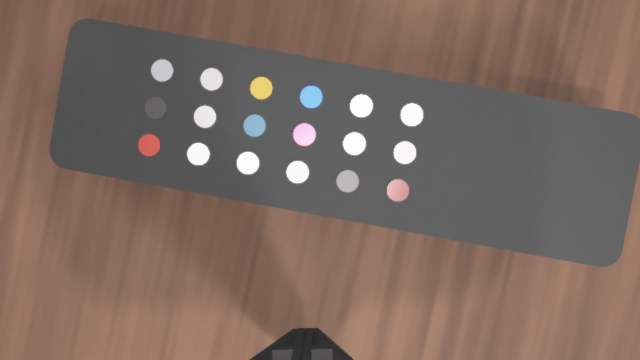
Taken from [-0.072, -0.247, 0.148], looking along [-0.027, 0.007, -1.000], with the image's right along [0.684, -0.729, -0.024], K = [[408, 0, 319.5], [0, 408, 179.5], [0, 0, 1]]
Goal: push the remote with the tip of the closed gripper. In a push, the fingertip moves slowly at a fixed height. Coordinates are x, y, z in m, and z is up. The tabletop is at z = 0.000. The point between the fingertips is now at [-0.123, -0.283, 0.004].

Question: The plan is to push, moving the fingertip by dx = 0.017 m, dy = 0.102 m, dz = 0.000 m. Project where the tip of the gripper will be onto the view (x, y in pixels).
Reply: [131, 117]

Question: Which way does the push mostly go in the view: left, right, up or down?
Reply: up

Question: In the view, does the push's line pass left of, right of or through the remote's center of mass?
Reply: Left of it

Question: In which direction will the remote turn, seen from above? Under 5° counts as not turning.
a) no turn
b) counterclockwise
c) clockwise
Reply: c
